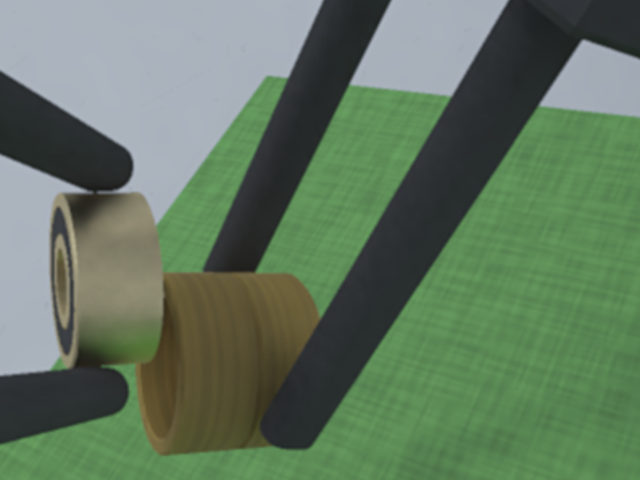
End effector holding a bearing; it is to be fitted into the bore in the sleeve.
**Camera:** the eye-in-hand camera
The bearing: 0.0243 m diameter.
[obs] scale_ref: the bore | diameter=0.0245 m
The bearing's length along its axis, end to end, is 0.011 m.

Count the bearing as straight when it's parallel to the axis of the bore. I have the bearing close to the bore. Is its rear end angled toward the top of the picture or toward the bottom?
Bottom

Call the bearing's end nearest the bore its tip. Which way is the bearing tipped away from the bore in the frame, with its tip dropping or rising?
rising

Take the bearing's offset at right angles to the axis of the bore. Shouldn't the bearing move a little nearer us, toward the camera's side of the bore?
No
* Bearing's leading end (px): (140, 277)
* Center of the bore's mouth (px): (155, 363)
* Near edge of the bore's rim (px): (176, 367)
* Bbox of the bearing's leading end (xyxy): [121, 192, 163, 362]
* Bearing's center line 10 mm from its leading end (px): (69, 281)
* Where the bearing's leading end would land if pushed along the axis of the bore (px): (181, 277)
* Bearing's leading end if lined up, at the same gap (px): (118, 365)
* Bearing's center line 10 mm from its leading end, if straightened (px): (69, 277)
